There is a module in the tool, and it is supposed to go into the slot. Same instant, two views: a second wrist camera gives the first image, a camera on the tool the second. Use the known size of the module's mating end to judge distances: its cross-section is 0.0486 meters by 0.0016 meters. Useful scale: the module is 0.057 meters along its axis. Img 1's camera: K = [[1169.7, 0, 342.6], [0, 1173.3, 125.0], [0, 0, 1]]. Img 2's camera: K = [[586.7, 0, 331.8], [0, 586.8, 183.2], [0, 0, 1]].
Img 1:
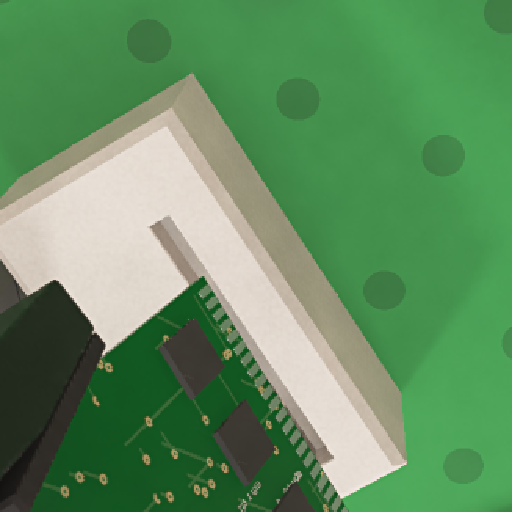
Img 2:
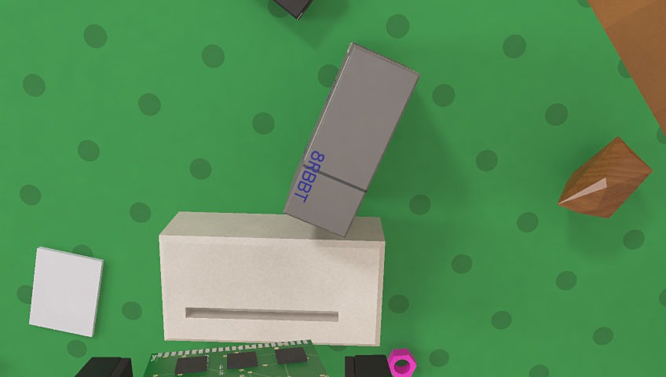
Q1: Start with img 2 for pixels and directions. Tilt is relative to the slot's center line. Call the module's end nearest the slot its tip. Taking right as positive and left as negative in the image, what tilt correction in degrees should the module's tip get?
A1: 7°
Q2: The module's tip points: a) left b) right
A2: a
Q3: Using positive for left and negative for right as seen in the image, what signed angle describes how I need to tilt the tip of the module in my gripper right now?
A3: -7°
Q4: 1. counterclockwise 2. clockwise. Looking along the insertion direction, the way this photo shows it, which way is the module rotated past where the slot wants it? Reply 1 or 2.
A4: 1
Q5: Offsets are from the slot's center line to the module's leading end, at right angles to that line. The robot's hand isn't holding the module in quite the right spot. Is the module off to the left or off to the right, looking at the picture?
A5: It's off to the left.
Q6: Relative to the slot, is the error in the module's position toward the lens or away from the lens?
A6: Away from the lens
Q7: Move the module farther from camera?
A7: No
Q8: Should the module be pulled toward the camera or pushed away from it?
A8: pulled
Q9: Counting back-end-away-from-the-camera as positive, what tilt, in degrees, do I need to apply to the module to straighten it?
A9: 16 degrees
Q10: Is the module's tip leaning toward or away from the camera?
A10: It's leaning away from the camera.
